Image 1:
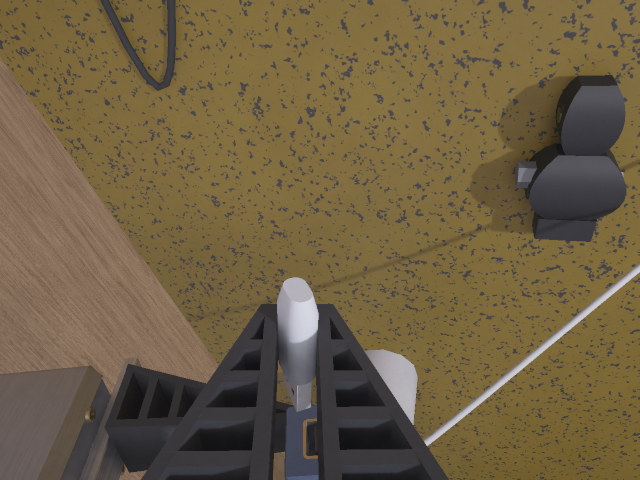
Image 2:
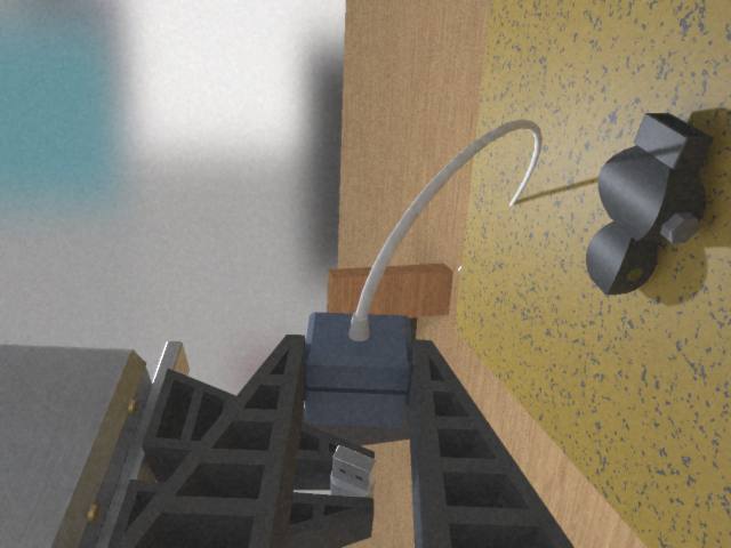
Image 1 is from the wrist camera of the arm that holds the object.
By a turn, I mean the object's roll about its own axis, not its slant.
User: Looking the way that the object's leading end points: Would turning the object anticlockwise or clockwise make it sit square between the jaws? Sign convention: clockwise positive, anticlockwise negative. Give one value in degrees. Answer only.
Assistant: 21
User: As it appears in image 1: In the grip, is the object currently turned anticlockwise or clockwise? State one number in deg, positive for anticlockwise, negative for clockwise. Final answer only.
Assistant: 21
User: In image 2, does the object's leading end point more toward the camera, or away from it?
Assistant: toward
